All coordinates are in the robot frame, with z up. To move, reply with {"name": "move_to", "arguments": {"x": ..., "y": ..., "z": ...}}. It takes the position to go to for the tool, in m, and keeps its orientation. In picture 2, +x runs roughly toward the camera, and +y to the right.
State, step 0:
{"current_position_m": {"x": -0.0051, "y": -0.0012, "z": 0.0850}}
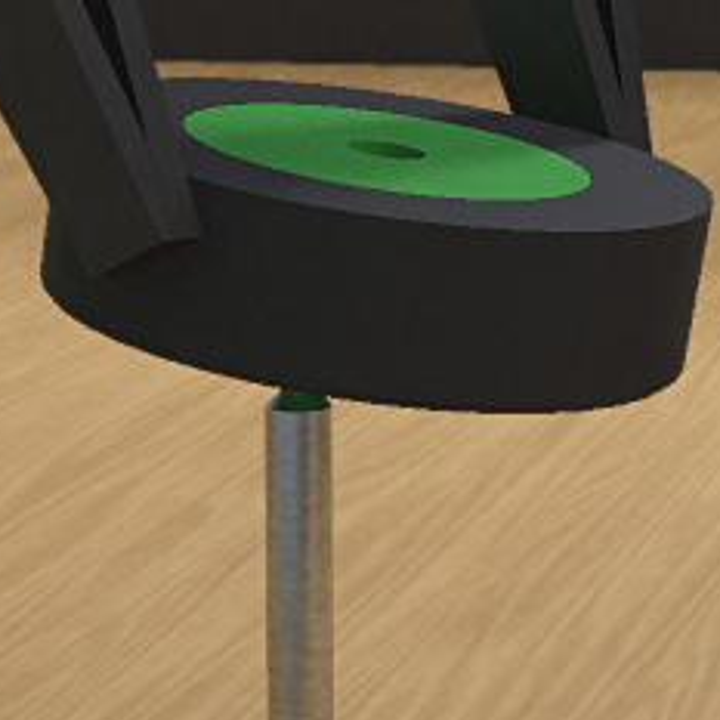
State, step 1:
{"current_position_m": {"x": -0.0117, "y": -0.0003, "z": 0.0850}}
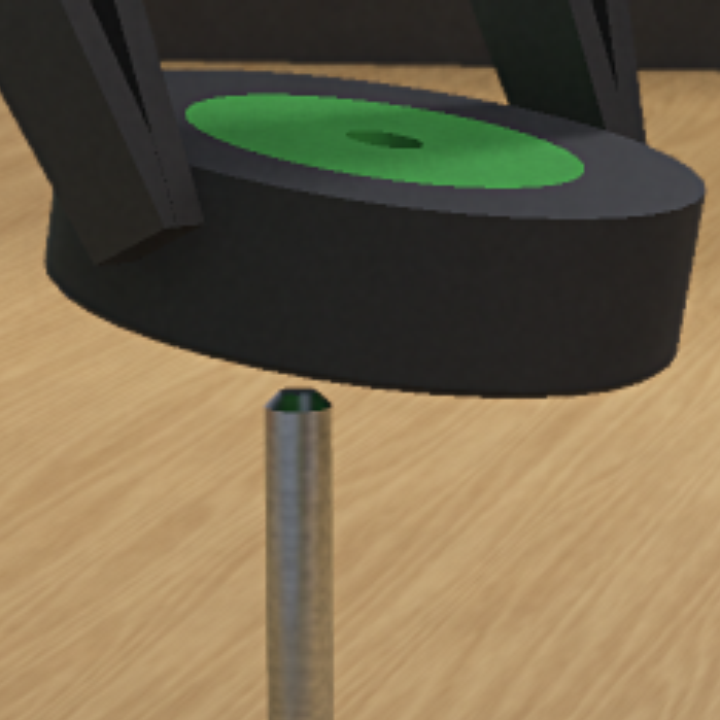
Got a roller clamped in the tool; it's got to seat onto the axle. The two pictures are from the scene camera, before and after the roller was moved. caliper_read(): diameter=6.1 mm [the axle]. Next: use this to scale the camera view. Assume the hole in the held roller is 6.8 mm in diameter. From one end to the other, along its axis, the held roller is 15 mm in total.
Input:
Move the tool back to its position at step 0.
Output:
{"name": "move_to", "arguments": {"x": -0.0051, "y": -0.0012, "z": 0.0850}}
